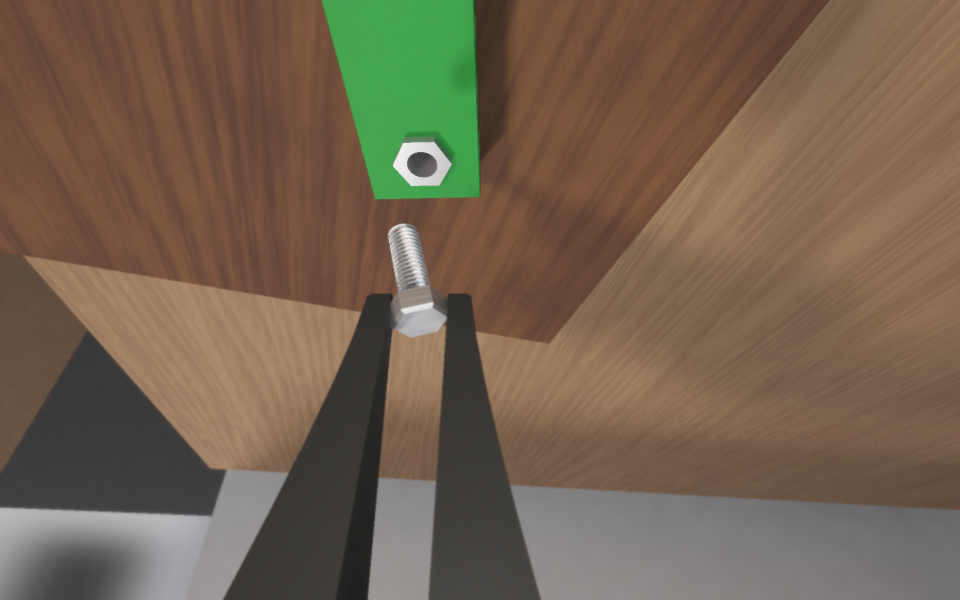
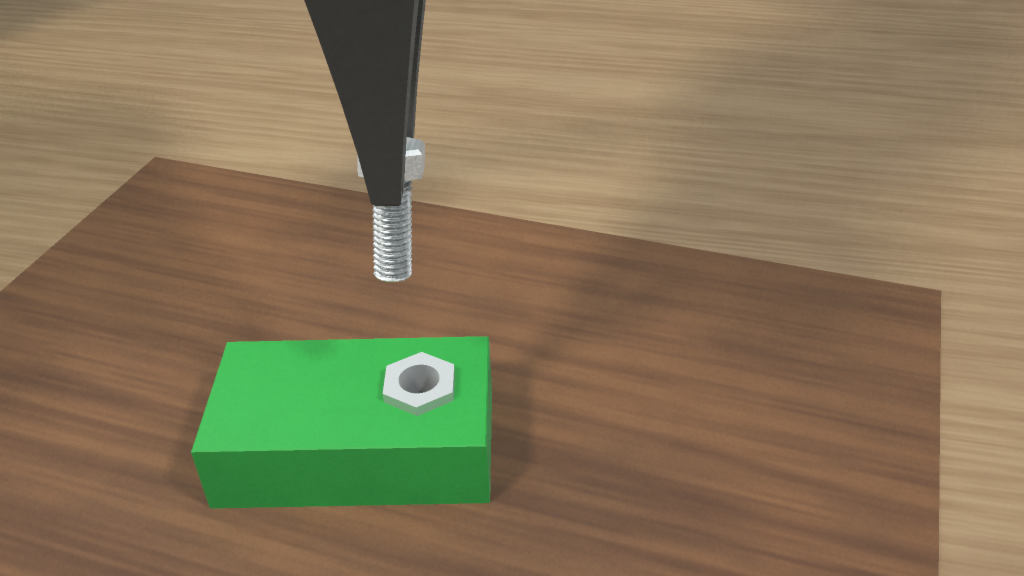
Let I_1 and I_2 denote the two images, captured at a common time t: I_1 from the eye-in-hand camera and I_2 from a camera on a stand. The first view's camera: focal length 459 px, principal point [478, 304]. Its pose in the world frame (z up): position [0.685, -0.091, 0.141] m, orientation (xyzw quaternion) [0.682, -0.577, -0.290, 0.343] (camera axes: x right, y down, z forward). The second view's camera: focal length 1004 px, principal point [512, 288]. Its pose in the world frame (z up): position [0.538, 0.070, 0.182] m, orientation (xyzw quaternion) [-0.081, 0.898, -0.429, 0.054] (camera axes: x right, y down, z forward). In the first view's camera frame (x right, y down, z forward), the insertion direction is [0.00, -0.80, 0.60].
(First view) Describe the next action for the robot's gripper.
Tilt the held piece's tail end 14° left, pivoting on its tip. Move the held piece 2.9 mm right and 1.9 mm away from the camera. Then push it straight in.
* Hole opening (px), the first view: [422, 165]
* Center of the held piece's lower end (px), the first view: [402, 233]
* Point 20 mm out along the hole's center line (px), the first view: [417, 208]
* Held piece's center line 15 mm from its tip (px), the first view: [412, 278]
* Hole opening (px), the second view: [418, 378]
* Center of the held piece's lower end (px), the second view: [392, 274]
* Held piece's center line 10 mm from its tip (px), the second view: [392, 230]
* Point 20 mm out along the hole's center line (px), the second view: [411, 312]
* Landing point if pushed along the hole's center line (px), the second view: [407, 386]
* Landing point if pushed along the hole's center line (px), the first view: [413, 158]
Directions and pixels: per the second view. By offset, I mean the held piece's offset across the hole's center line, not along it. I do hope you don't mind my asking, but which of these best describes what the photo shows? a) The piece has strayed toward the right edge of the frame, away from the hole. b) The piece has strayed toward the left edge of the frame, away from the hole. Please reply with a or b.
b
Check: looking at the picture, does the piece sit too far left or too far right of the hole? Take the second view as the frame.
Too far left
